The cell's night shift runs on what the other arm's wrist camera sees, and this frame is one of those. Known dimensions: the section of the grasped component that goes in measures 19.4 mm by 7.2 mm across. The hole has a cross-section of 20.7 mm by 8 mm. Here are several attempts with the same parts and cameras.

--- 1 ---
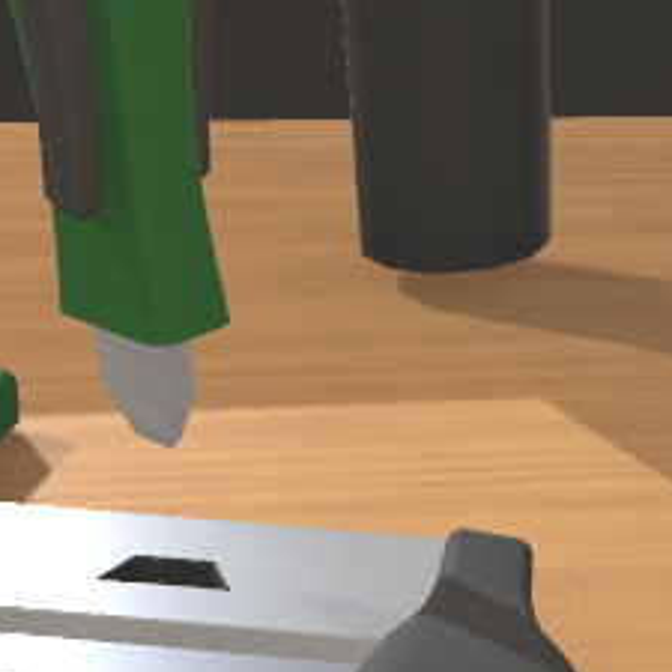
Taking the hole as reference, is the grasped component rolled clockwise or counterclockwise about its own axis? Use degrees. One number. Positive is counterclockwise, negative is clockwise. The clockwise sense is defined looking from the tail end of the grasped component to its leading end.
-40
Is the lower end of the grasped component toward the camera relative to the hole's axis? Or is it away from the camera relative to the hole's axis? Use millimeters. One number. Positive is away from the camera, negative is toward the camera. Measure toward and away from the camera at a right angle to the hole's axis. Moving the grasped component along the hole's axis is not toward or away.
+5.8

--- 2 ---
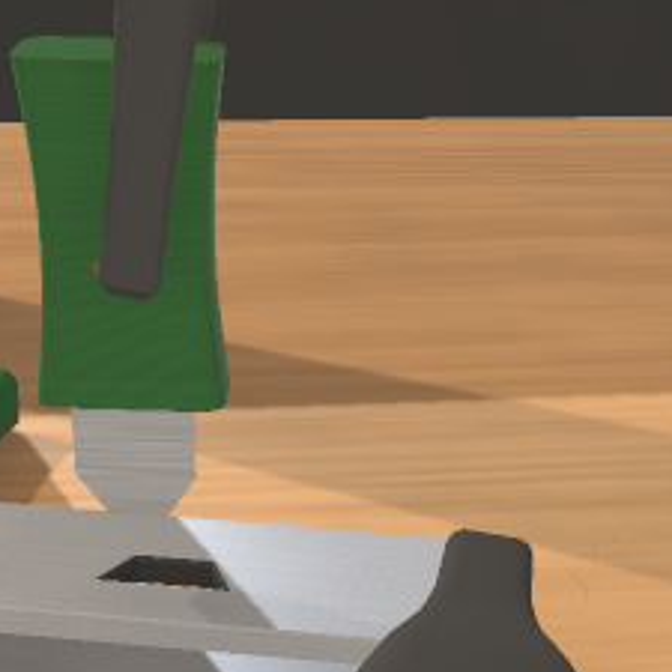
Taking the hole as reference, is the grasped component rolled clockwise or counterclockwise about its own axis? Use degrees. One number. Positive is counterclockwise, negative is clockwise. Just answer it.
+6
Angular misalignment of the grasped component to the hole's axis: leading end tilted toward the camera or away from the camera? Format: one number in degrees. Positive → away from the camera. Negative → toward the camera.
0
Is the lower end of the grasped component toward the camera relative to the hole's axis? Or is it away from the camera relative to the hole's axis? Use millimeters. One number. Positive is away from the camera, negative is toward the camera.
+1.0

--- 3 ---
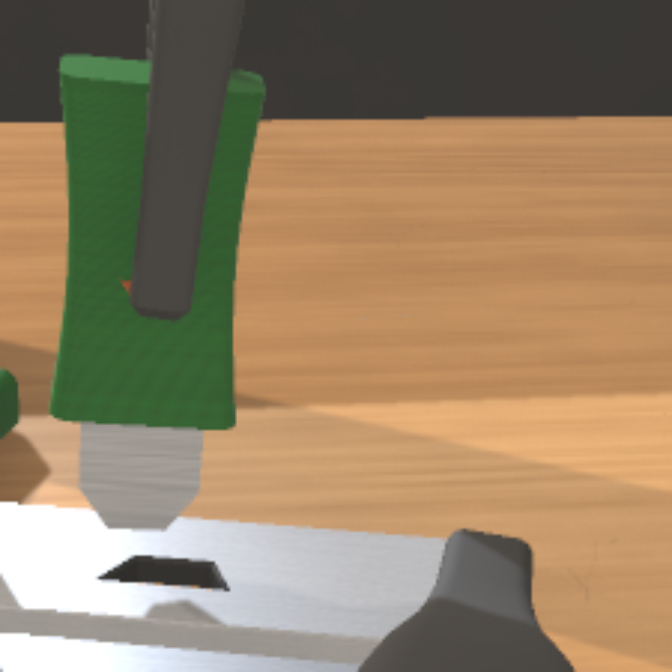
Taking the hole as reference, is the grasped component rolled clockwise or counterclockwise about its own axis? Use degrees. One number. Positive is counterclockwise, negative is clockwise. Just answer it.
+14
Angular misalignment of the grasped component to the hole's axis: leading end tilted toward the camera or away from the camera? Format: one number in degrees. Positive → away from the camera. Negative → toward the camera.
0
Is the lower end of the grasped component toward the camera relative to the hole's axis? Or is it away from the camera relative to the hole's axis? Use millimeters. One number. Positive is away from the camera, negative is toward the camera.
+2.8

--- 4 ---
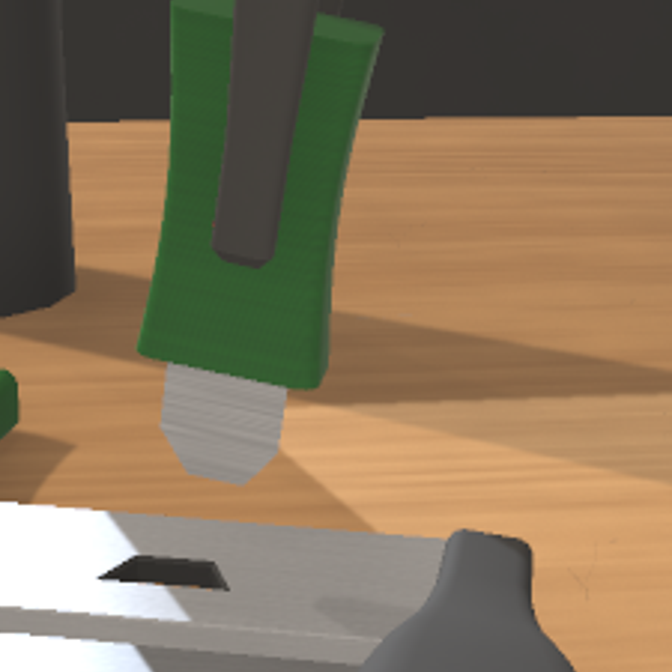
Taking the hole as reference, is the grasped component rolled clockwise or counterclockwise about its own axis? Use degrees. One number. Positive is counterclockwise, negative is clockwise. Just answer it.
-2
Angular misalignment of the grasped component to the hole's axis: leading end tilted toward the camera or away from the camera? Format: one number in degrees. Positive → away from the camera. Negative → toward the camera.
+2
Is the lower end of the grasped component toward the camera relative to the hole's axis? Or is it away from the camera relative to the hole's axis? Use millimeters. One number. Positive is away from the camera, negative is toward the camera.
+2.1

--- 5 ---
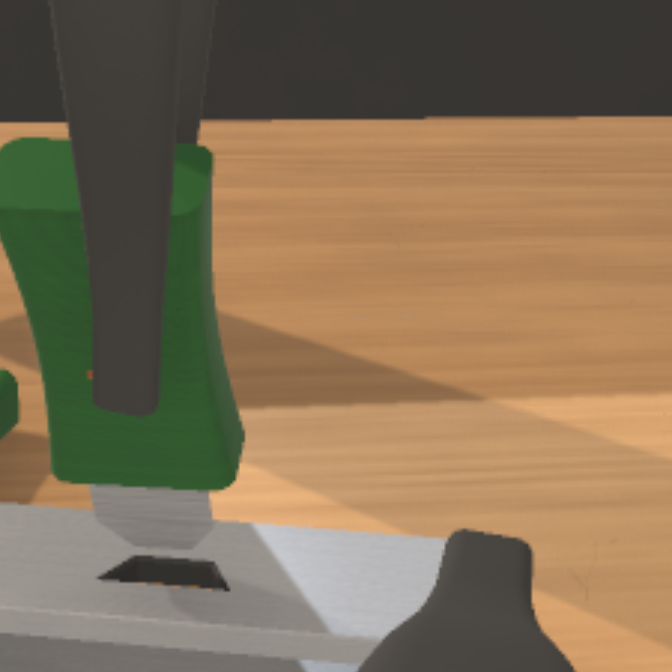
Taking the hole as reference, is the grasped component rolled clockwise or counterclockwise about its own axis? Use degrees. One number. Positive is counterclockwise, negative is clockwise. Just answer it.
+1
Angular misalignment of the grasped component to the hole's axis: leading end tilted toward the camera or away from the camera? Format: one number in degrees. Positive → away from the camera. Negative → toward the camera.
+20
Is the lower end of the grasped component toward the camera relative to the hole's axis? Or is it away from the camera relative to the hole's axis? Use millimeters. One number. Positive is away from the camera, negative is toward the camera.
+2.0

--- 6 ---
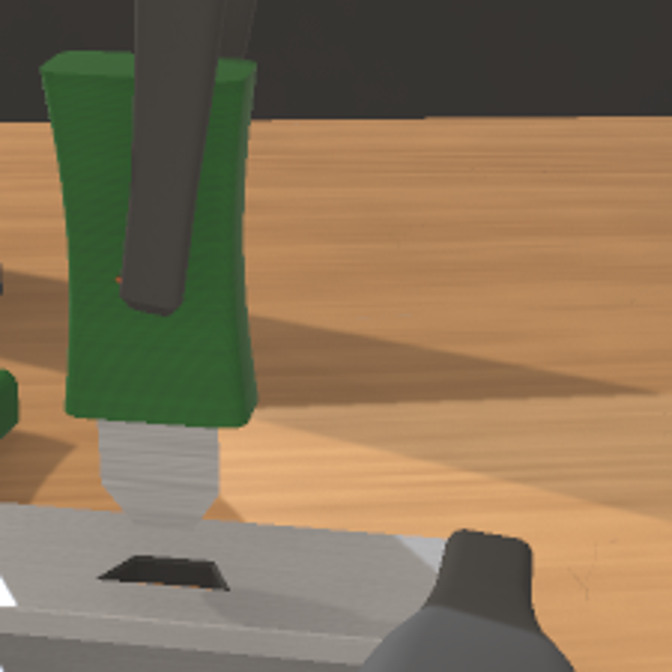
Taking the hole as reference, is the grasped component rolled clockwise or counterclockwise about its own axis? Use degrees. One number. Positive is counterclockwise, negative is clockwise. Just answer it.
0
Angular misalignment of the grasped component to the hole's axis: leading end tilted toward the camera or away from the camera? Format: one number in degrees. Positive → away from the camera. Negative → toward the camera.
0
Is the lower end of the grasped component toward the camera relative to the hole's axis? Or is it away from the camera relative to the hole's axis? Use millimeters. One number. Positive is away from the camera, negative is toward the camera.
0.0

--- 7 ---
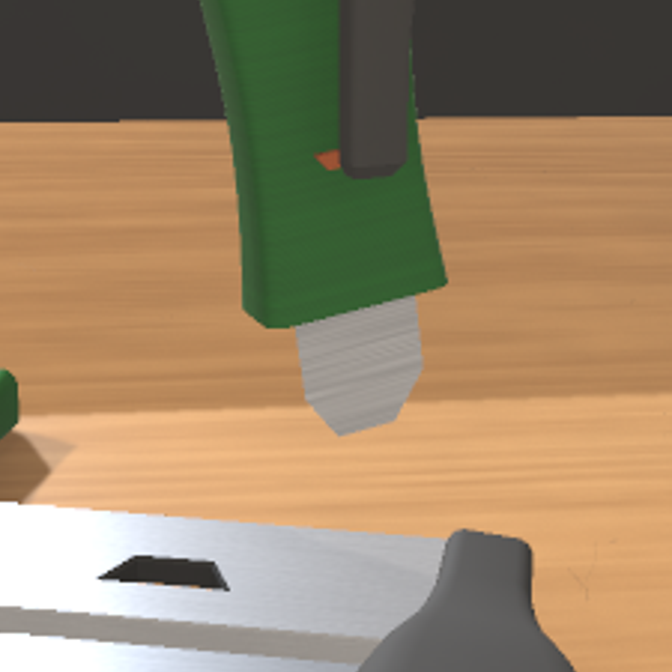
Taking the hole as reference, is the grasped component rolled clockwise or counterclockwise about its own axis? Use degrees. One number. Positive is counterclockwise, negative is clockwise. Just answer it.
+30
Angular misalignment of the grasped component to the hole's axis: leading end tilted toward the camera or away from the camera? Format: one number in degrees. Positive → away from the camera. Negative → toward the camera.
-1
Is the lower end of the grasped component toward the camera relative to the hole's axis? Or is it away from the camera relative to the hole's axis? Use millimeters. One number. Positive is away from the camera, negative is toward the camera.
-7.9

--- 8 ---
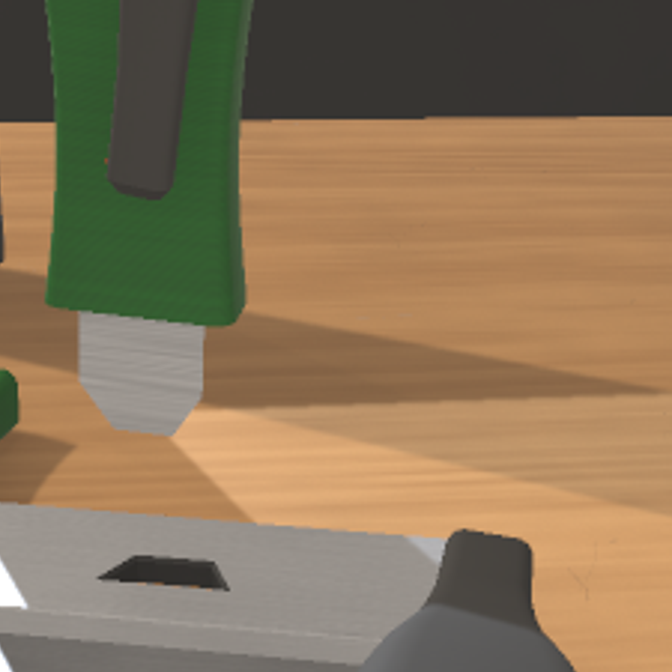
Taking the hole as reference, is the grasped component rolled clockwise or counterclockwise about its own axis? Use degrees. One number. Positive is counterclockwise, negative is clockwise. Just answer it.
-1
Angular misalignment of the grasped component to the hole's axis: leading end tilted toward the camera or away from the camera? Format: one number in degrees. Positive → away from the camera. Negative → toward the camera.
0
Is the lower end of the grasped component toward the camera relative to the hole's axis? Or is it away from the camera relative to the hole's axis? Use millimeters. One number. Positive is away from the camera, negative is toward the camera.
-0.4
